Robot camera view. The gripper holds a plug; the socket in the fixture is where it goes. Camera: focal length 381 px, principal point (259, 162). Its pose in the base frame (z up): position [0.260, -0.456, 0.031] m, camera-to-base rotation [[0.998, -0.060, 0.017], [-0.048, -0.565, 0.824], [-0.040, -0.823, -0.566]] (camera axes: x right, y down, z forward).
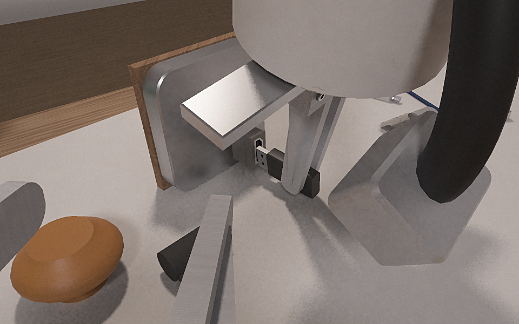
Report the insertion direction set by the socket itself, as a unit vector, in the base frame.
[-0.69, 0.72, 0.00]

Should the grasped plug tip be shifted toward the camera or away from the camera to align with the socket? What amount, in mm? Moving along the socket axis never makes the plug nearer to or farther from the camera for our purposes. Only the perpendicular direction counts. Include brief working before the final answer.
Tip at (259, 154), socket at (259, 150)
Gap along the axis ≈ 3.0 mm
Pushed straight in, it lands at (256, 152)
Its miss has a component of 1.4 px toward the camera
Scale that way ≈ 1.01 px/mm
Offset = 1.4 / 1.01 = 1.4 mm
Answer: 1.4 mm away

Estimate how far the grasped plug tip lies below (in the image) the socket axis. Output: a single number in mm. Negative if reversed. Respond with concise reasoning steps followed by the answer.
Tip at (259, 154), socket at (259, 150)
Gap along the axis ≈ 3.0 mm
Pushed straight in, it lands at (256, 152)
Its miss has a component of 3.8 px down in the image
Scale that way ≈ 1.69 px/mm
Offset = 3.8 / 1.69 = 2.2 mm
Answer: 2.2

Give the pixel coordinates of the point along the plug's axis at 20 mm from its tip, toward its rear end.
(286, 169)

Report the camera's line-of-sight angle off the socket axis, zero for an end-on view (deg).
53

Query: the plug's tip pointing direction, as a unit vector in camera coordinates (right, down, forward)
[-0.73, -0.42, 0.54]

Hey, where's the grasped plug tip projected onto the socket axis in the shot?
(262, 151)

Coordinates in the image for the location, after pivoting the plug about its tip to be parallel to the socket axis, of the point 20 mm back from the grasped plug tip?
(285, 167)

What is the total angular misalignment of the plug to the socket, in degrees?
4
